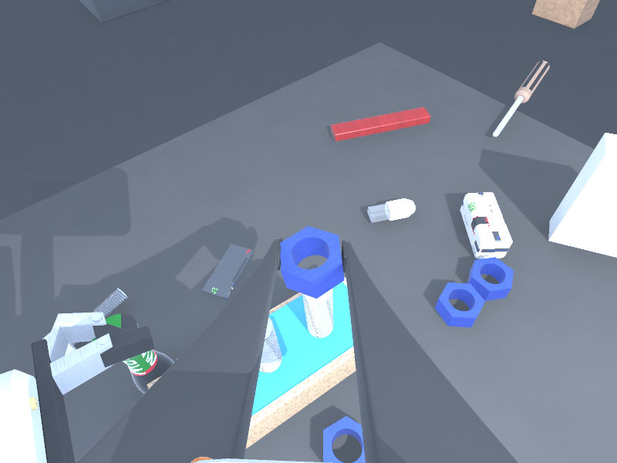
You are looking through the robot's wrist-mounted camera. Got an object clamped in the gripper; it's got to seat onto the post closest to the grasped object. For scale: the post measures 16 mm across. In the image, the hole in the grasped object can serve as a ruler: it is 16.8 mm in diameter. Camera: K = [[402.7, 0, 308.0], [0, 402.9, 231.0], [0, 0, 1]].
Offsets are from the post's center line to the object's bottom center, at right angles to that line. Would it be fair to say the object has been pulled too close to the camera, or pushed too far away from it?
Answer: pulled
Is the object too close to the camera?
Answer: Yes.
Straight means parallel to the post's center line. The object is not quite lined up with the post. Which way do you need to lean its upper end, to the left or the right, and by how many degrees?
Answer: To the right, 4°
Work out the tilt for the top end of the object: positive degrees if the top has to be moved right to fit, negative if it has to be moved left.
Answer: +4°
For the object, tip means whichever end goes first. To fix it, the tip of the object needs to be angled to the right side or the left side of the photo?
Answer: It needs to be angled to the left side.
